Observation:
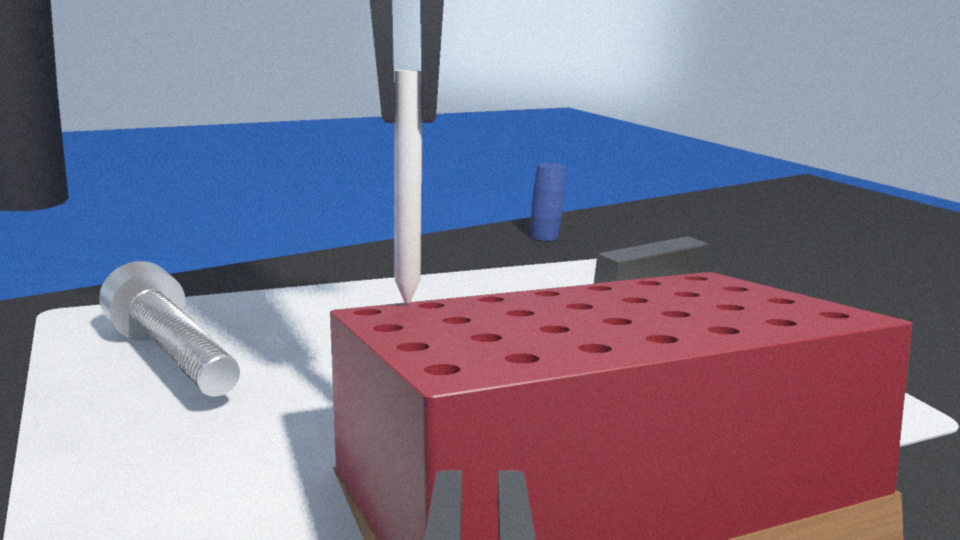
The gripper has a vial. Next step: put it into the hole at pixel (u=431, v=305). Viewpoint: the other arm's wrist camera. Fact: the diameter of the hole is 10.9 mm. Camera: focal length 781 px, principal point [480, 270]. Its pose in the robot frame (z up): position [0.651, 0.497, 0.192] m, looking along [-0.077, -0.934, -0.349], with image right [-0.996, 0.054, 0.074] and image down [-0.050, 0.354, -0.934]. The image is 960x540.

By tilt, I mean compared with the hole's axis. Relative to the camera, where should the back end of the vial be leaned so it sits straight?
Away from the camera

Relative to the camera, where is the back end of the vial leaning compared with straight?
Toward the camera

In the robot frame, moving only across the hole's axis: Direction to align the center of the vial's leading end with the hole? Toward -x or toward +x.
-x

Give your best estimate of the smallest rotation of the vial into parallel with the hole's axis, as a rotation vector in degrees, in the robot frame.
[5, 2, 0]

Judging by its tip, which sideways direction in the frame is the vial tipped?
Left

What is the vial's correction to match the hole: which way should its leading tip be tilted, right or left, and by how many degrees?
Right, 2 degrees

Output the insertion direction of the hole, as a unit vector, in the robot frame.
[-0.07, 0.18, -0.98]

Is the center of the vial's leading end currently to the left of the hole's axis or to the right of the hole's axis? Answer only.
Left

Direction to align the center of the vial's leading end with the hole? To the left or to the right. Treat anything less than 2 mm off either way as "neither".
Right

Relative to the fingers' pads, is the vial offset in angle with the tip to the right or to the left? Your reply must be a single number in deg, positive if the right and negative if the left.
-1

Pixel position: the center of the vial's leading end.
[407, 302]

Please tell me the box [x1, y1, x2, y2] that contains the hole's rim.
[417, 302, 444, 308]

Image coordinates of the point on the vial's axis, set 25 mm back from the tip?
[407, 241]

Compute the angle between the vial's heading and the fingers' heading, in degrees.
6

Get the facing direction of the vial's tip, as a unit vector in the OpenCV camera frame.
[-0.03, 0.96, 0.27]

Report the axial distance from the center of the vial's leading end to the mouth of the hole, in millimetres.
1.7

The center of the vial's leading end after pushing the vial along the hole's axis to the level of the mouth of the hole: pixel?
[407, 306]

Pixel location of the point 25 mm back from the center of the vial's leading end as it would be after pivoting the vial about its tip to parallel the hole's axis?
[405, 240]
